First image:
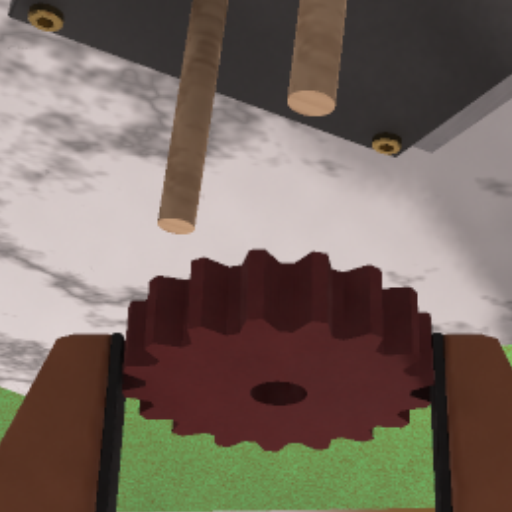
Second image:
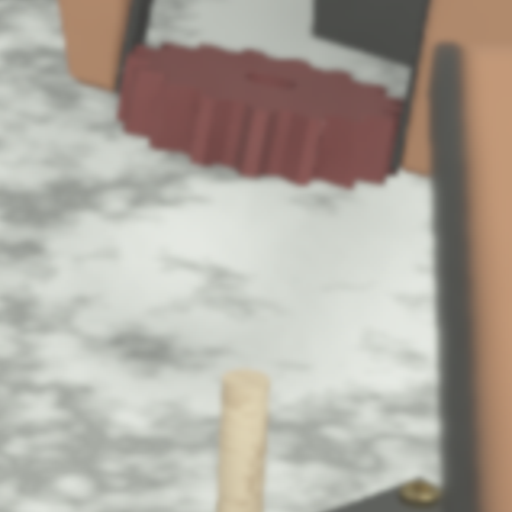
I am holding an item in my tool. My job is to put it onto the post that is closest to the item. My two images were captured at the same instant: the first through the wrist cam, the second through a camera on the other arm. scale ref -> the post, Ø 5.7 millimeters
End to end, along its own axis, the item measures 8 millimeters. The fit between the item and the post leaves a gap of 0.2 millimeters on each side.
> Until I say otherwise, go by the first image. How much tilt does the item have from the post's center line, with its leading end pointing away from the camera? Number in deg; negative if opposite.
9.1
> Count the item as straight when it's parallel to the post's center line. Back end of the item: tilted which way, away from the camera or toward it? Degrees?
Toward the camera, 9.1°
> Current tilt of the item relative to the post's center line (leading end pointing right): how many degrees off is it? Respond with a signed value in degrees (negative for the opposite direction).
-5.1
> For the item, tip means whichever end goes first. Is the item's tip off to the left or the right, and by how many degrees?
The left, 5.1°
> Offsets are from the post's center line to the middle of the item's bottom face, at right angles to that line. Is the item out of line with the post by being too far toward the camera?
Yes
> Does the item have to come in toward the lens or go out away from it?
out
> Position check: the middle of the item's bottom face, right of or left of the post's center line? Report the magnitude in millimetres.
left, 1 mm
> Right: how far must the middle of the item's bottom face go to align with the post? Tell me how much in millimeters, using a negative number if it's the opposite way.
1
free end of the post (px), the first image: (311, 103)
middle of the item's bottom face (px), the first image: (279, 330)
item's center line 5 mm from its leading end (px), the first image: (278, 371)
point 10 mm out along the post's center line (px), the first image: (302, 180)
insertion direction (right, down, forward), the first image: [0.10, -0.95, 0.29]
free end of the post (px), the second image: (246, 379)
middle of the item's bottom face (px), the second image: (257, 144)
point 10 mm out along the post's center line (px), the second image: (249, 300)
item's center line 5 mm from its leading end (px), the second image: (265, 102)
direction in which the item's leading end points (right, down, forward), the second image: [-0.19, 0.96, 0.23]
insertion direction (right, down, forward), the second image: [-0.04, 0.94, 0.34]
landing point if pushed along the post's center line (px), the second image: (246, 374)
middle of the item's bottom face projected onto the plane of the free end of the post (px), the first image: (307, 97)
